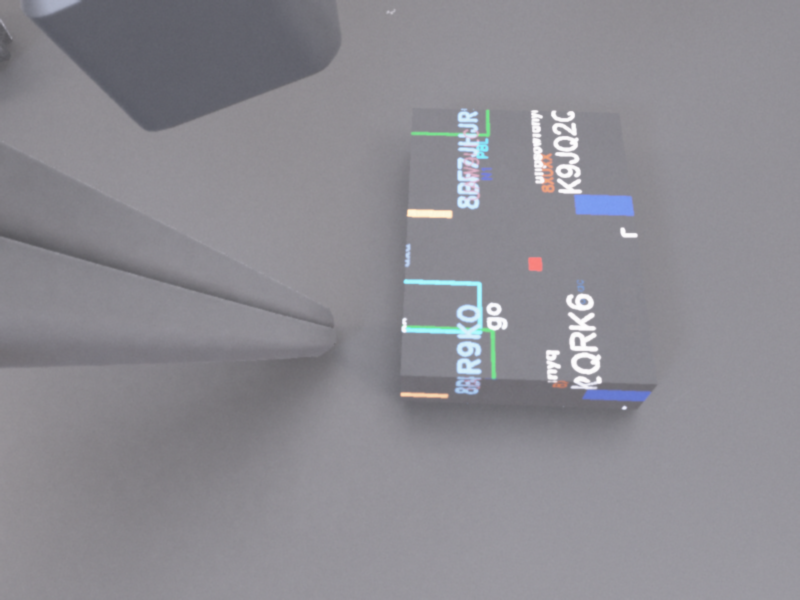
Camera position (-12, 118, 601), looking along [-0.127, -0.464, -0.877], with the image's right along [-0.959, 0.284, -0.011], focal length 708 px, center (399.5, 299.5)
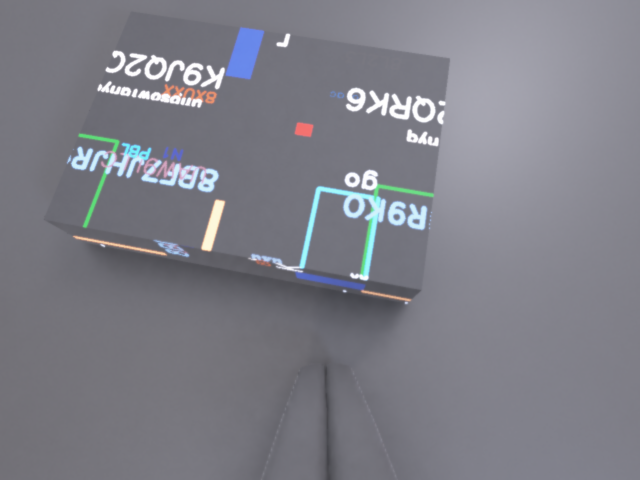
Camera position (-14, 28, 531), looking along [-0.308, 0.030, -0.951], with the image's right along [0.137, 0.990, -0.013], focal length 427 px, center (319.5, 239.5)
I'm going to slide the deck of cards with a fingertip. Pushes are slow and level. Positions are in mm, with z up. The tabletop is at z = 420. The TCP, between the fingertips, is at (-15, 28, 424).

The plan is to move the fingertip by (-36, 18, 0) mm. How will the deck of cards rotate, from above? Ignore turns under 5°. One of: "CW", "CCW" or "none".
CCW
